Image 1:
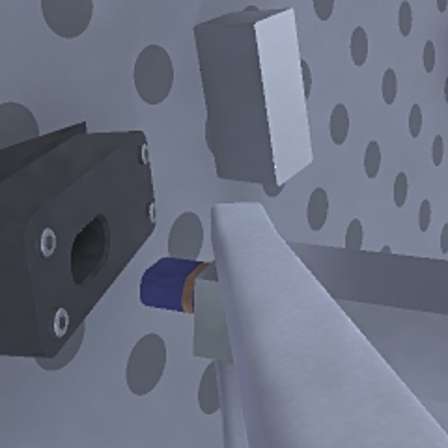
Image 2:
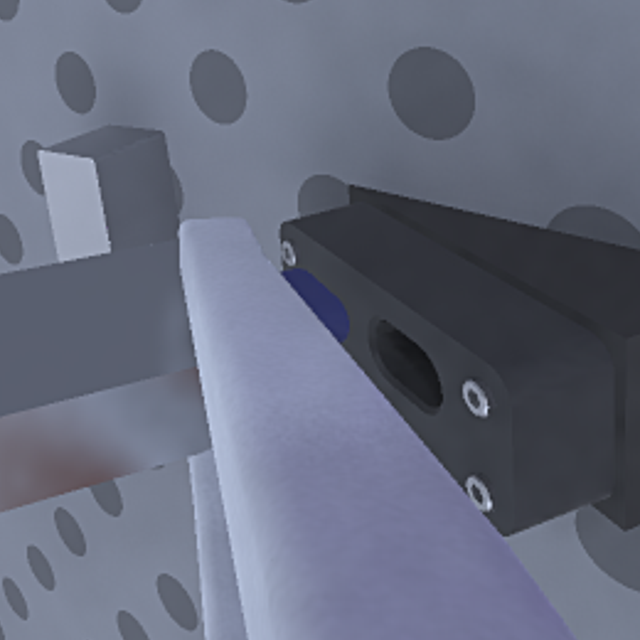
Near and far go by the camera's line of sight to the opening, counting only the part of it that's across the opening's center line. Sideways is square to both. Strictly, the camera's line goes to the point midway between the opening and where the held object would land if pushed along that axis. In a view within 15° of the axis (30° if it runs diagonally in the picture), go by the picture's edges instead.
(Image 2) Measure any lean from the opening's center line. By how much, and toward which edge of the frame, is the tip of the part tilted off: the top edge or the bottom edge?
2° toward the bottom edge
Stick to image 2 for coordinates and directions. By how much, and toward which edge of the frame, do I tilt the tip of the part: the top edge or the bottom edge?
2° toward the top edge
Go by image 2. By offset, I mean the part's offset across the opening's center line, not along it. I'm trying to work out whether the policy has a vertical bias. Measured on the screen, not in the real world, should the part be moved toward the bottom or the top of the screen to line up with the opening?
Bottom
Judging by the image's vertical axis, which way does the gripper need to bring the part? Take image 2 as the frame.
Down
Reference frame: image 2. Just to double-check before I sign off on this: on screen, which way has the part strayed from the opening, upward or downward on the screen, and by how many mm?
Upward, 11.9 mm
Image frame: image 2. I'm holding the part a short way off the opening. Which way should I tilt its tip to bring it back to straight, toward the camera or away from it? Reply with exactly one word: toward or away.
toward
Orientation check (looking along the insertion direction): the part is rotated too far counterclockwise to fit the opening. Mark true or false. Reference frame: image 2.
False
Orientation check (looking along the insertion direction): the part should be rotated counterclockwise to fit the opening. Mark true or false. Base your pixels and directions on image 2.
True
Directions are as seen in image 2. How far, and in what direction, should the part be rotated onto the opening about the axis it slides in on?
8 degrees counterclockwise
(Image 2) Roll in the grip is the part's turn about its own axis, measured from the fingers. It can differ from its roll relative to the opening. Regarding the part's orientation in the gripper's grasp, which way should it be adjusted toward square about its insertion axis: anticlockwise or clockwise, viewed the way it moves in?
Anticlockwise
